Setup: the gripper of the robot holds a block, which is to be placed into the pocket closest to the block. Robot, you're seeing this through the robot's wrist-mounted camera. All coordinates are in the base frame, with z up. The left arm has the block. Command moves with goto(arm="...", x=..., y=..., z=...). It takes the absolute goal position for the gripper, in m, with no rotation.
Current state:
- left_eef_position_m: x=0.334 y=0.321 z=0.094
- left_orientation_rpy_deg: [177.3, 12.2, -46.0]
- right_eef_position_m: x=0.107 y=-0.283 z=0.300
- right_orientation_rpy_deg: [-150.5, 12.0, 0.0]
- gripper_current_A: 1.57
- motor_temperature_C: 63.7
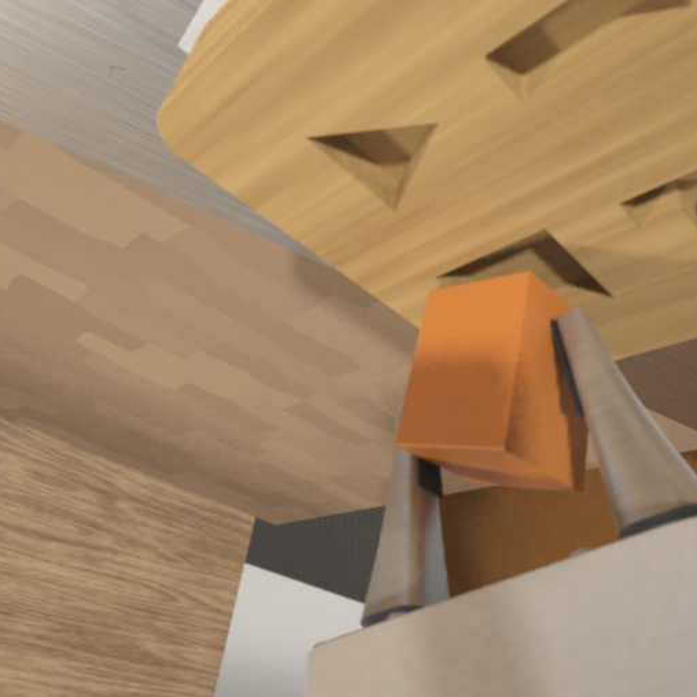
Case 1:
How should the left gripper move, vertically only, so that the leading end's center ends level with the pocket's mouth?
goto(arm="left", x=0.334, y=0.321, z=0.090)
